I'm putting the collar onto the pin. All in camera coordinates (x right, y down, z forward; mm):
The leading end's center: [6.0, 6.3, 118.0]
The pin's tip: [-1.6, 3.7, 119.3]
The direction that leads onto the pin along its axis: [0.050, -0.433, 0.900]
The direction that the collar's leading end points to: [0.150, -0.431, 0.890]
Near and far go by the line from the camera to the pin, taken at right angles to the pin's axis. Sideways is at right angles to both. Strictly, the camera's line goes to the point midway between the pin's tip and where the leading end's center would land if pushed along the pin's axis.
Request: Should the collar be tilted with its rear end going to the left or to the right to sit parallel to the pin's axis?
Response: Right

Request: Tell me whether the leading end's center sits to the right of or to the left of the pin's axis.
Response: Right

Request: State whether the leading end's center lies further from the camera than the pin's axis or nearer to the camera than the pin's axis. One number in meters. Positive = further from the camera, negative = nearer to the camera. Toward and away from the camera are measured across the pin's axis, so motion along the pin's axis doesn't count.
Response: 0.0013
